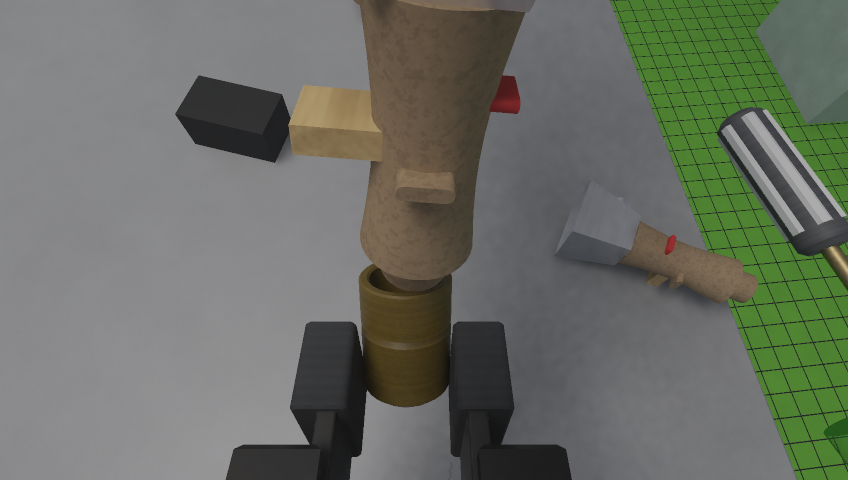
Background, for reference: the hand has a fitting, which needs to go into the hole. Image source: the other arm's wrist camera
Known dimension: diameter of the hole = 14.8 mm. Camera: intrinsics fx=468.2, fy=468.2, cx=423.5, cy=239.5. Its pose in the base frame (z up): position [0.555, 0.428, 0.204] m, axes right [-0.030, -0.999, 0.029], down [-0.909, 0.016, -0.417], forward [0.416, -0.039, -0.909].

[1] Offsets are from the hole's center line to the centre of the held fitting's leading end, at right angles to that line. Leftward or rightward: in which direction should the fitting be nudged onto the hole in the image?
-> Leftward
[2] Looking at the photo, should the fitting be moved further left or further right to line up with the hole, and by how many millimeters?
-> Further left, 2 mm
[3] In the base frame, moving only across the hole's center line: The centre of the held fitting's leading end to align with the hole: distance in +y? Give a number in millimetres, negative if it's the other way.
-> +2
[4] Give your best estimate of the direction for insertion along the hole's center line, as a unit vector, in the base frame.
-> [-0.69, 0.00, -0.72]
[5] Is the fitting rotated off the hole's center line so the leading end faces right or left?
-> left
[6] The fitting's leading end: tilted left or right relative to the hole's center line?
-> left
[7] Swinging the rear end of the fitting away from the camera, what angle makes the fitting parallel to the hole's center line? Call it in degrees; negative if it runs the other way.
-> +25
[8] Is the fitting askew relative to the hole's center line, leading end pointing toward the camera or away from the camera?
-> away
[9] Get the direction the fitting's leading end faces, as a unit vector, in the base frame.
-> [-0.31, 0.07, -0.95]
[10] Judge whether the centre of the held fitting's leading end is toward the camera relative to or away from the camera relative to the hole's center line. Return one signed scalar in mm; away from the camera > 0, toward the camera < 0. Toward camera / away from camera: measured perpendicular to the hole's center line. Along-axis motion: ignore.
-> -2
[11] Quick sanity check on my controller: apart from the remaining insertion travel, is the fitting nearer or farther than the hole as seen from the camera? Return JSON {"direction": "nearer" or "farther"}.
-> {"direction": "nearer"}
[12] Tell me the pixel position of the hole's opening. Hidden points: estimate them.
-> [405, 274]
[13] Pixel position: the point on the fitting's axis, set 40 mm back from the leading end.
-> [434, 76]
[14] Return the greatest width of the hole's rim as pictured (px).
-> 73 px
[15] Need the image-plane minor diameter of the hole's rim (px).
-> 32 px
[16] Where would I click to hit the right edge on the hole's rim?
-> [441, 274]
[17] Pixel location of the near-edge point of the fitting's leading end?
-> [412, 291]
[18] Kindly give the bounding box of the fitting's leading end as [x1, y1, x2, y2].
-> [382, 243, 444, 291]
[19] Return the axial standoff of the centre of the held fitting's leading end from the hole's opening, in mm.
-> 3 mm
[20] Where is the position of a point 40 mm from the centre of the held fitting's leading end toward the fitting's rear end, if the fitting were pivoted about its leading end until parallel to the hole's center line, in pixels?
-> [411, 46]
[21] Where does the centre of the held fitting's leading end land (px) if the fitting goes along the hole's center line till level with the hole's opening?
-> [413, 279]
